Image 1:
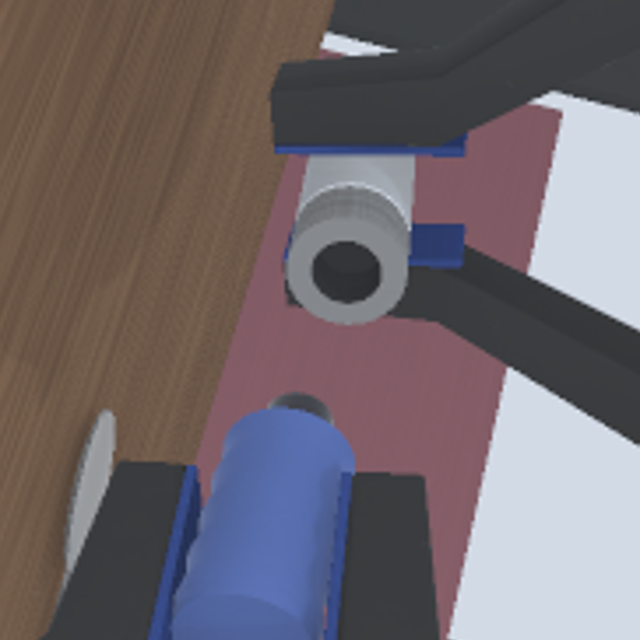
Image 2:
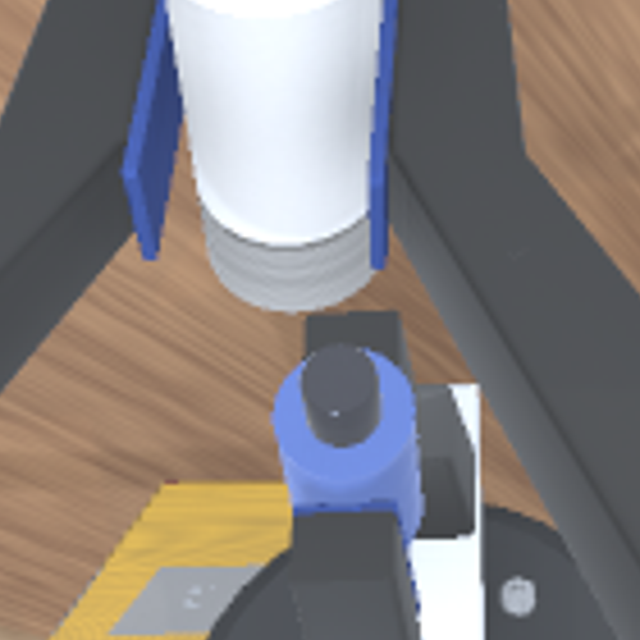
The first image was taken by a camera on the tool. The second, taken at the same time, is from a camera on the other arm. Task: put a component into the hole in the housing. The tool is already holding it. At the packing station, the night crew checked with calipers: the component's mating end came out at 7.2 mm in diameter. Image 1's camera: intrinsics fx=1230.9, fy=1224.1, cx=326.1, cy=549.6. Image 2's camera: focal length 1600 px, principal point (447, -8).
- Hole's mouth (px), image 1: (346, 272)
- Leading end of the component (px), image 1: (299, 418)
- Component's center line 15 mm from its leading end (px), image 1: (274, 517)
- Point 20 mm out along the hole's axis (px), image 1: (333, 371)
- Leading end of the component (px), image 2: (338, 377)
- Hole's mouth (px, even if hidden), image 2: (297, 235)
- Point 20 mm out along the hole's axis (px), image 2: (310, 372)
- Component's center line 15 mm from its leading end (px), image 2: (349, 450)
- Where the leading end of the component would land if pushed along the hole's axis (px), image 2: (326, 204)
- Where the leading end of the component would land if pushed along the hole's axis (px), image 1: (321, 287)
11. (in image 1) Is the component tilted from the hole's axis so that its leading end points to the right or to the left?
Right
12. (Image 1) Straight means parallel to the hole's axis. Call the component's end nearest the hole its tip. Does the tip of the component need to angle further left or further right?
Further left
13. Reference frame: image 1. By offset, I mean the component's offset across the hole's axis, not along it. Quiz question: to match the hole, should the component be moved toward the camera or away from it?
Toward it
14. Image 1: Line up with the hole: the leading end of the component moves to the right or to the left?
Right
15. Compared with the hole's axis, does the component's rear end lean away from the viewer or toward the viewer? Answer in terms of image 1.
Away
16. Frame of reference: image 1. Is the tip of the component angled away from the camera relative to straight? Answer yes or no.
no
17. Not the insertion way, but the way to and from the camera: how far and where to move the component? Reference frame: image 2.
2.7 mm closer to the camera
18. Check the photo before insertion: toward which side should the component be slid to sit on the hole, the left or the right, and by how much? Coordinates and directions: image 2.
The left, 2.4 mm
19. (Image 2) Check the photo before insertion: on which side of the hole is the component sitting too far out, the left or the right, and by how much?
The right, 2.4 mm
